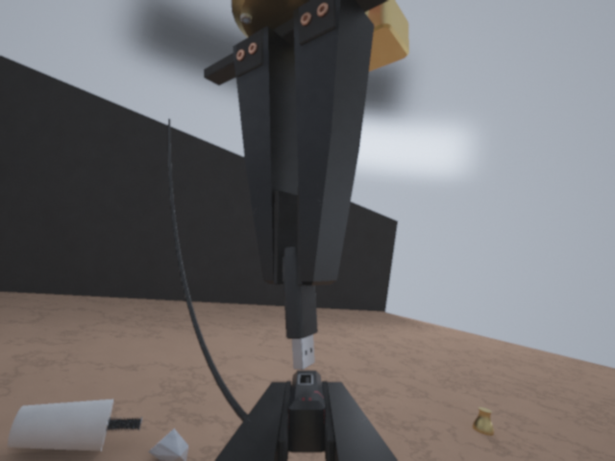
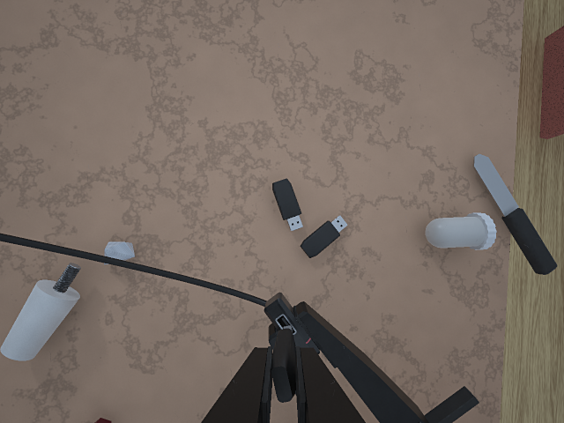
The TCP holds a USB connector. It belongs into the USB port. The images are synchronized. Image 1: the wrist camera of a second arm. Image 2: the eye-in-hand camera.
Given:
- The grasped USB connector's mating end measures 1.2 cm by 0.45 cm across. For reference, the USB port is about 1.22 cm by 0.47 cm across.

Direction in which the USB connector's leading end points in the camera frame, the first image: [0.06, 0.98, -0.16]
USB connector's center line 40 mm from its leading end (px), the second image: (283, 373)
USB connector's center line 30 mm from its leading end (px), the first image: (300, 291)
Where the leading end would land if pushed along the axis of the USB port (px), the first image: (304, 382)
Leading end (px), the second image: (289, 336)
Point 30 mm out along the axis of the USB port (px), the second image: (285, 348)
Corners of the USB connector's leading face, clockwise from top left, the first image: (293, 369), (305, 362), (315, 362), (303, 369)
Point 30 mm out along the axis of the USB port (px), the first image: (305, 306)

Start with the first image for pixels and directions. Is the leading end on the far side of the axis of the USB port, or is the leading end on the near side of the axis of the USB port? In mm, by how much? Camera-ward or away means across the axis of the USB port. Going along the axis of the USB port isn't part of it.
Near side, 4.0 mm

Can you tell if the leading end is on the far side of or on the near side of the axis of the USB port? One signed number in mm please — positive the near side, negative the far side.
4.0
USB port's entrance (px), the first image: (305, 379)
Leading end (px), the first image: (304, 365)

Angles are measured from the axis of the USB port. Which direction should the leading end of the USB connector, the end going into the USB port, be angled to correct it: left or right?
left

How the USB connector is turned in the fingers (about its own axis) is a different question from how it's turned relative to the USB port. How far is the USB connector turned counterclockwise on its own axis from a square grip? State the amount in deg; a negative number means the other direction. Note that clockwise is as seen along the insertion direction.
13
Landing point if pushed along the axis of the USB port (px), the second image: (289, 331)
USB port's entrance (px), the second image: (286, 325)

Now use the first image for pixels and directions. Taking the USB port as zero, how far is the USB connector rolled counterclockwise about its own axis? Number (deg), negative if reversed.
-24

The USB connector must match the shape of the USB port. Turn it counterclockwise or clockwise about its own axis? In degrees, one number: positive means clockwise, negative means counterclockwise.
-24

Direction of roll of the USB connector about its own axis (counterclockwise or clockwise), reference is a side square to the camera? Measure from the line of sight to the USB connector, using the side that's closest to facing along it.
Clockwise

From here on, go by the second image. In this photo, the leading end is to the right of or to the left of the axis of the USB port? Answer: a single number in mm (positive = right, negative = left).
2.0

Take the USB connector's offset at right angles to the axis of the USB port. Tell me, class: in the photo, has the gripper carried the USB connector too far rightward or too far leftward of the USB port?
It has carried it too far rightward.

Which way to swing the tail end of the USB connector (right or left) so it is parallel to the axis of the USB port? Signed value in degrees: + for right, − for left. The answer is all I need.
4

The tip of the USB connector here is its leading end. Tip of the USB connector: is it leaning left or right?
Right.
